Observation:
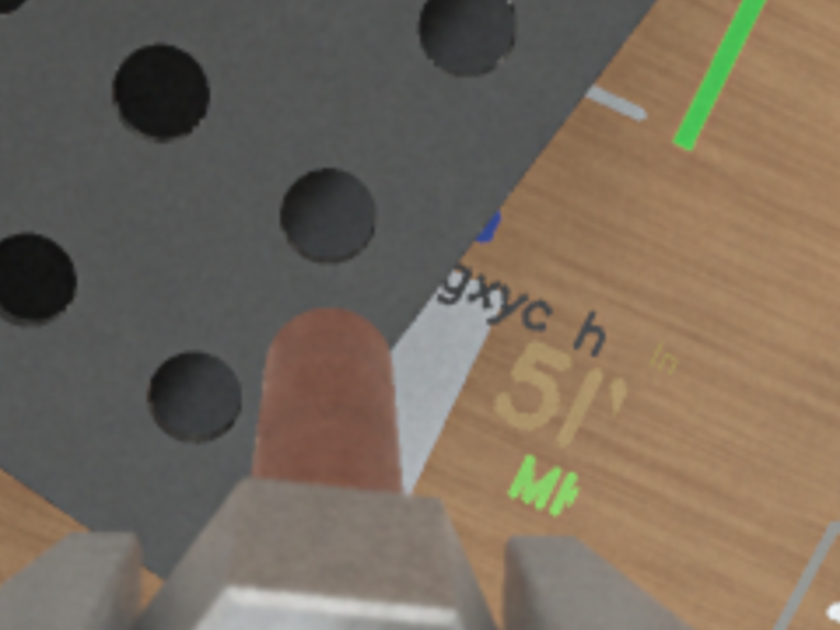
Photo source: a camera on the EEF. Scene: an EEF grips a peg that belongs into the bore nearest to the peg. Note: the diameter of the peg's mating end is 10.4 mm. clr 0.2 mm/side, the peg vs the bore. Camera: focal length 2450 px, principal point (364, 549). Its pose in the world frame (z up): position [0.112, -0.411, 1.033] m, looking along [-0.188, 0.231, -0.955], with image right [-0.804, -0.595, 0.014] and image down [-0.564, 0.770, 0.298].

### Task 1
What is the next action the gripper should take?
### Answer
It's lined up and straight, so push it straight in.
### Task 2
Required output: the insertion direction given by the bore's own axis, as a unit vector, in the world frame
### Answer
[0.00, 0.00, -1.00]
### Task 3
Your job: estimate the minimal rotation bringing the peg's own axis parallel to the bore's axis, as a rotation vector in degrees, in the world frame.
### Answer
[0, 0, 0]
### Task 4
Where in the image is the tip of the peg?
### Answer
(329, 370)
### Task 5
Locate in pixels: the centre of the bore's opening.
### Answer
(328, 216)
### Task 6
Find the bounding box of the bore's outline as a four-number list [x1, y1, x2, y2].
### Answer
[280, 168, 376, 264]
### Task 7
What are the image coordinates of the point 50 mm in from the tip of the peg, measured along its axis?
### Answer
(325, 556)
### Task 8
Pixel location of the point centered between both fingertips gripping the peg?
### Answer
(322, 610)
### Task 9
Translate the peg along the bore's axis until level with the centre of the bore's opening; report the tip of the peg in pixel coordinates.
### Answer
(329, 216)
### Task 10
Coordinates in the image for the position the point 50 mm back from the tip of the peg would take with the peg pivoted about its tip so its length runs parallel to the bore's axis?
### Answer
(329, 553)
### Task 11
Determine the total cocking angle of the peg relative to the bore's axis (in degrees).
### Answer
0.4°
